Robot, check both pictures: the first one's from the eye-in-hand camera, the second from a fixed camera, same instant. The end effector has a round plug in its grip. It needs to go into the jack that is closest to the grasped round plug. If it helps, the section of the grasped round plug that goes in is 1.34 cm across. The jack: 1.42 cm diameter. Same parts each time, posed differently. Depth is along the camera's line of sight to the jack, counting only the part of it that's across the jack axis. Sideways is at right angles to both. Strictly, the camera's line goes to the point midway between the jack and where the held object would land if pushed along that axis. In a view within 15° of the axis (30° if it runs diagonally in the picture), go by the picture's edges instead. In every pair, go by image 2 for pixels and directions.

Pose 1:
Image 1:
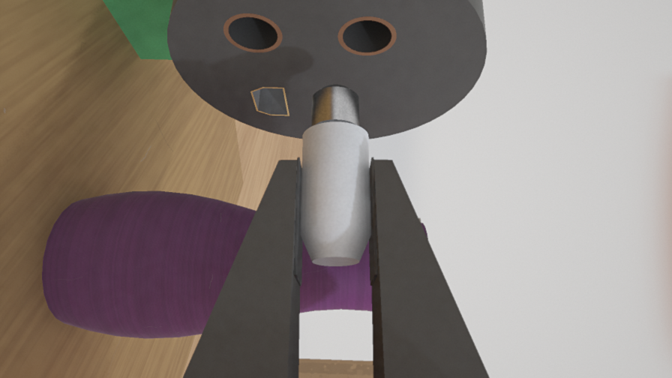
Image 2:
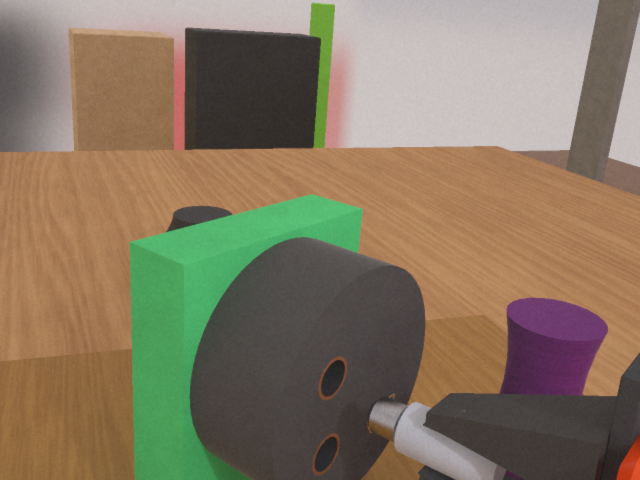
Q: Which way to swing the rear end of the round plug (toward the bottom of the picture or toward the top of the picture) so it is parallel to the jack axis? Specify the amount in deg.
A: 2° down
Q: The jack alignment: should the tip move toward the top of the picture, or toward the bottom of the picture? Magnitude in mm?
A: 4.3 mm up
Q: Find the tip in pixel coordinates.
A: (374, 412)

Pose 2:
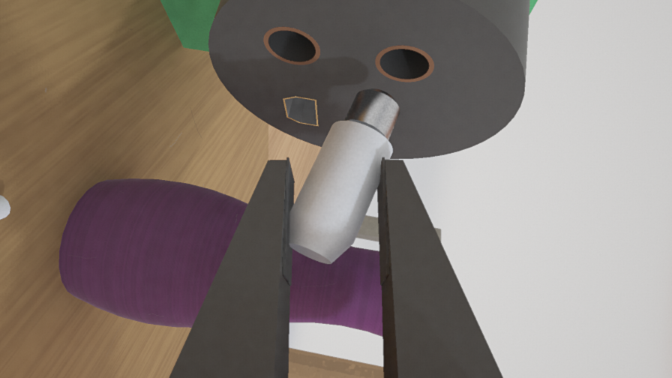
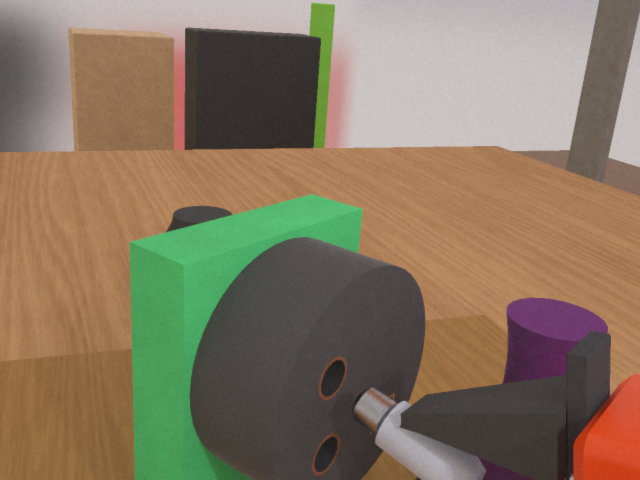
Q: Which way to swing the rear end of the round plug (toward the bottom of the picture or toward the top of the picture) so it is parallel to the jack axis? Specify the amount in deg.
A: 10° up
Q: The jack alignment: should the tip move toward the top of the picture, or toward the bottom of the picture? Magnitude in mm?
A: 2.8 mm up
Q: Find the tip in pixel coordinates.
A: (360, 400)

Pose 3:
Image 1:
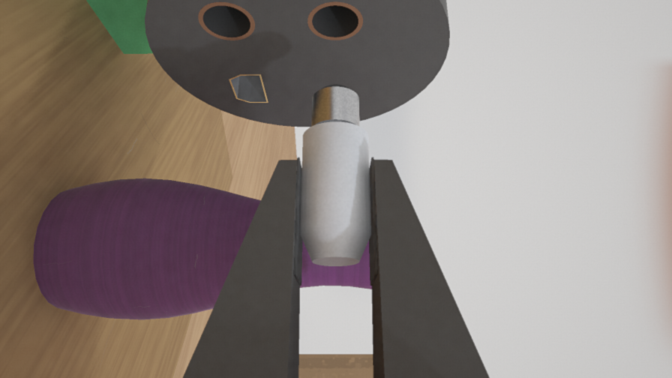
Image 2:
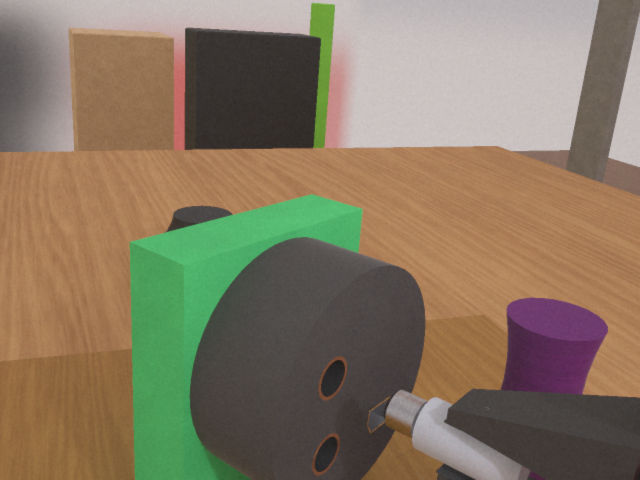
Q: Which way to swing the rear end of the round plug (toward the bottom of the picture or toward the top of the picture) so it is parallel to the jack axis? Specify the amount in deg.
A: 0°
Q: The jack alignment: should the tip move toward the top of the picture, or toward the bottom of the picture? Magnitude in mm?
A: 0.0 mm
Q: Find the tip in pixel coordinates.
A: (391, 406)

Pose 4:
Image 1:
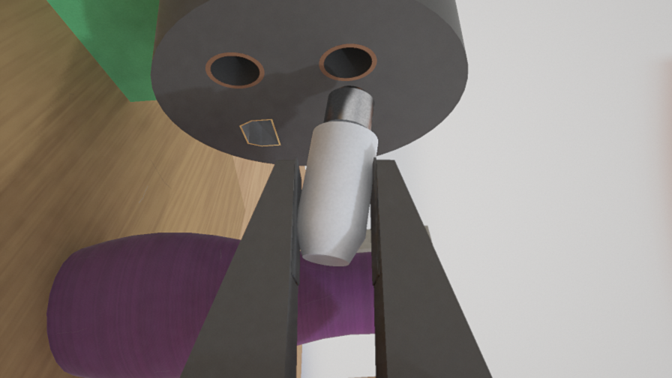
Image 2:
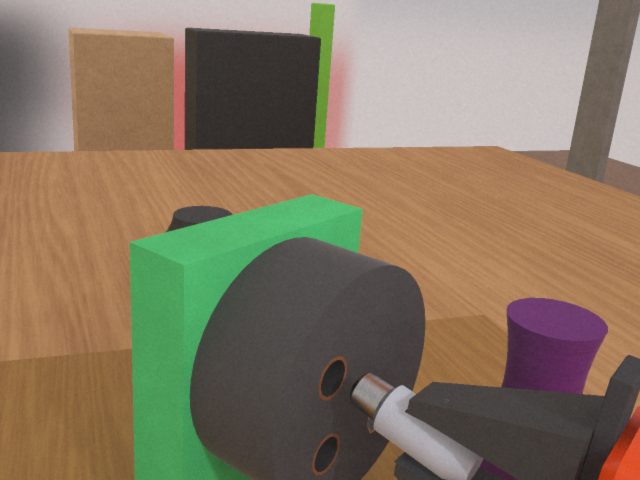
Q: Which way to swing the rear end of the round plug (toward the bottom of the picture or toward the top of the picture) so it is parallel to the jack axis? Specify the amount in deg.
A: 9° up
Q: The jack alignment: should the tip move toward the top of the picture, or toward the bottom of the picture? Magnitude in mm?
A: 1.4 mm down
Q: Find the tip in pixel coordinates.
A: (357, 385)

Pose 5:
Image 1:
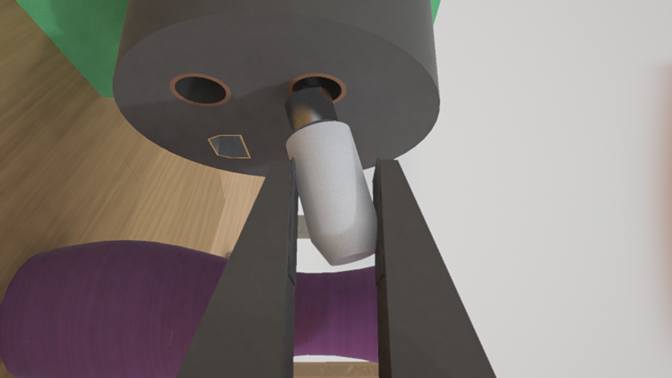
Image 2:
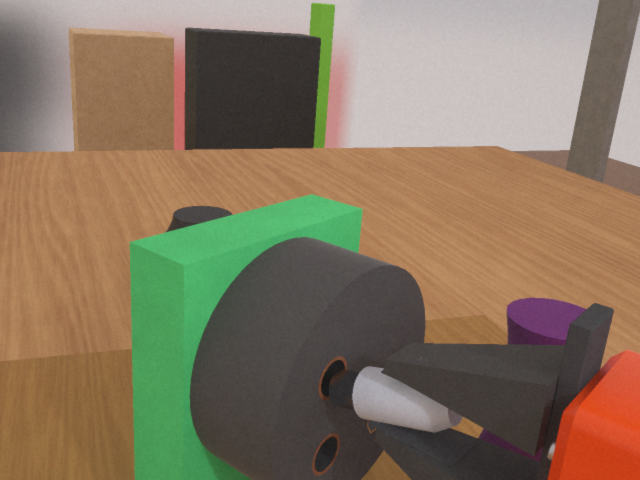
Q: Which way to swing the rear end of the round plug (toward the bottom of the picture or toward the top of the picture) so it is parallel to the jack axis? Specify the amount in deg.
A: 13° down
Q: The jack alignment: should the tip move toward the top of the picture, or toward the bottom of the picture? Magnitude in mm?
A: 2.5 mm up
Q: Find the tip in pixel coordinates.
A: (335, 387)
